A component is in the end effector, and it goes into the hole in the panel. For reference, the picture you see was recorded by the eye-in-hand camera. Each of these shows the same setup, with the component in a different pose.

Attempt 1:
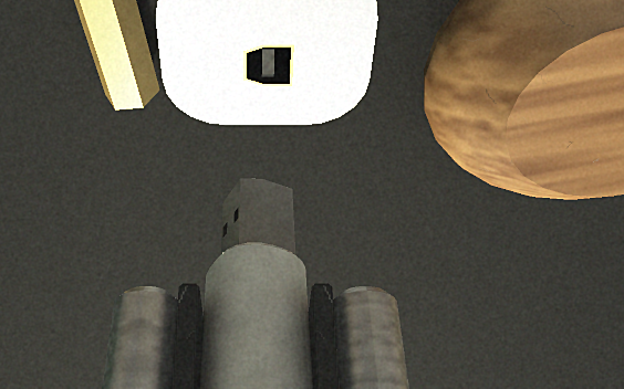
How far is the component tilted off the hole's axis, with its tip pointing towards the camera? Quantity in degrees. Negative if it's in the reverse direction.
0
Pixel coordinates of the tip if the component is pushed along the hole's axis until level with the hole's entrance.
(255, 52)
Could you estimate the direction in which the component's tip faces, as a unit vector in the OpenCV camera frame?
[0.00, -0.63, 0.77]

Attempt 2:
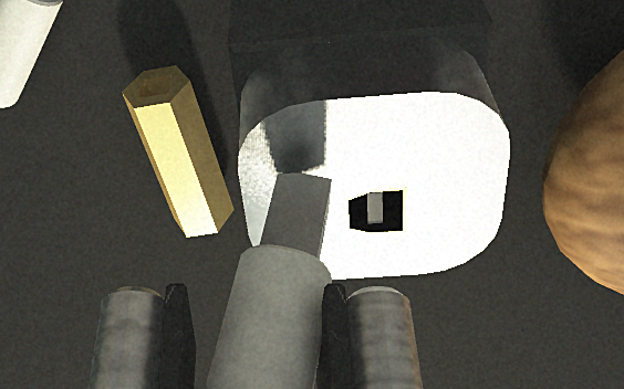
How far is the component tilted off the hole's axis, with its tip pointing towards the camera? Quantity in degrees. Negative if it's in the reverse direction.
10
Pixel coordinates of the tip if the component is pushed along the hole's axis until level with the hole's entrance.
(303, 174)
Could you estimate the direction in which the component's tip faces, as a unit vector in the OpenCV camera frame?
[0.23, -0.72, 0.66]

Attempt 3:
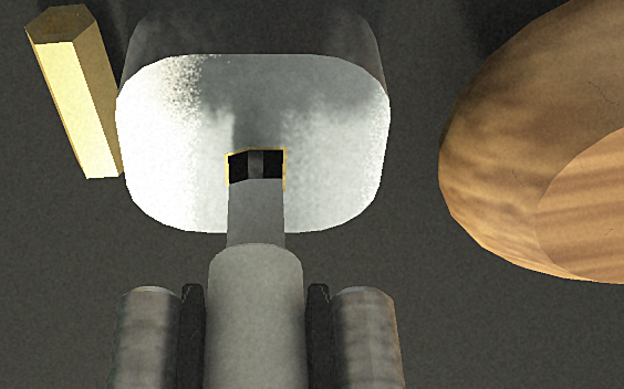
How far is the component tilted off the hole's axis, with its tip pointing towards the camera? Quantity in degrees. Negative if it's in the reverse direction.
0
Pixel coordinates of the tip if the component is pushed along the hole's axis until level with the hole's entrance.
(255, 169)
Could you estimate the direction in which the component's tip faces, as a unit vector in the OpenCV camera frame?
[0.00, -0.63, 0.77]

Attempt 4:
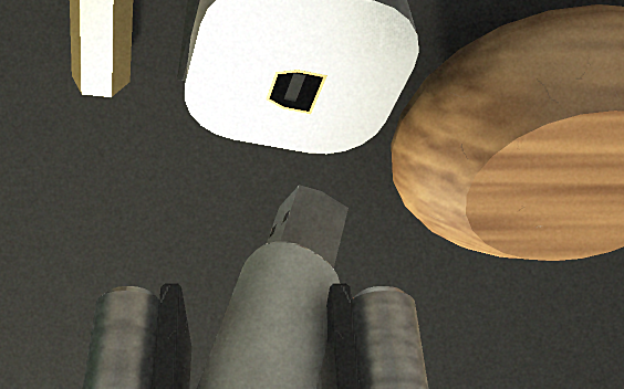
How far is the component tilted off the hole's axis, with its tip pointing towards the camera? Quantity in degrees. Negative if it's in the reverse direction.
-7
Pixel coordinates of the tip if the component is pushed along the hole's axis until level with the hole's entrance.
(301, 71)
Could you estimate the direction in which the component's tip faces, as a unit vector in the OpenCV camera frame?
[0.28, -0.53, 0.80]

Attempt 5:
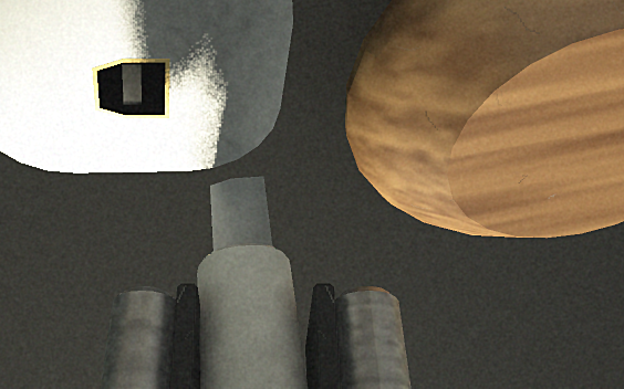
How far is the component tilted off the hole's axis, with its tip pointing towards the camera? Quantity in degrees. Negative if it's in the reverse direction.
1
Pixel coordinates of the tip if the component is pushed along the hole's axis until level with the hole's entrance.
(237, 194)
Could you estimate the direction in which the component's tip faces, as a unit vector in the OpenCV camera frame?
[-0.09, -0.65, 0.76]

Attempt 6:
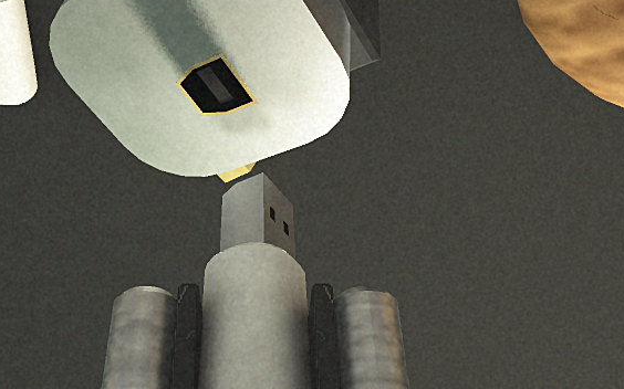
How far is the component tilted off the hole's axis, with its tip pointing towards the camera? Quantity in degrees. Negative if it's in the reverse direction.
2
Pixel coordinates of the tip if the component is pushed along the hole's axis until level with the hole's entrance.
(262, 150)
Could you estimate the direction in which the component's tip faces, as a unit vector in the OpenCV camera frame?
[0.00, -0.63, 0.77]

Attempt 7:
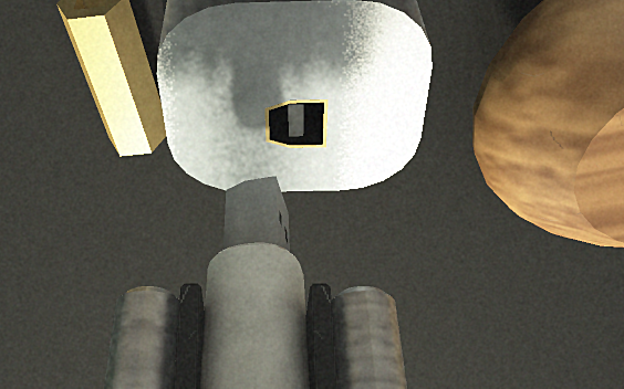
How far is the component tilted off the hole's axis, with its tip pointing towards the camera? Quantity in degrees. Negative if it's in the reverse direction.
0
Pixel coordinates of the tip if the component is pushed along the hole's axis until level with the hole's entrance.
(256, 150)
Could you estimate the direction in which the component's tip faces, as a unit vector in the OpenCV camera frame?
[0.01, -0.62, 0.78]
